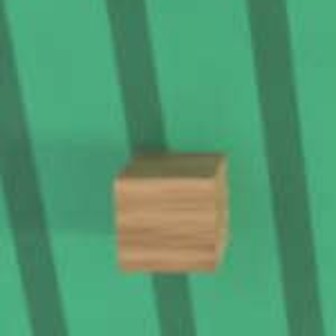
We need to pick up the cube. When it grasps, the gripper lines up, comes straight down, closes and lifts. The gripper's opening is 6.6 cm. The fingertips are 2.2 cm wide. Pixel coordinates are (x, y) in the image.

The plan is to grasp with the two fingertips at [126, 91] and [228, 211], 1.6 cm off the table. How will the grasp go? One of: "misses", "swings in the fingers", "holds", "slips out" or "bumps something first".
bumps something first
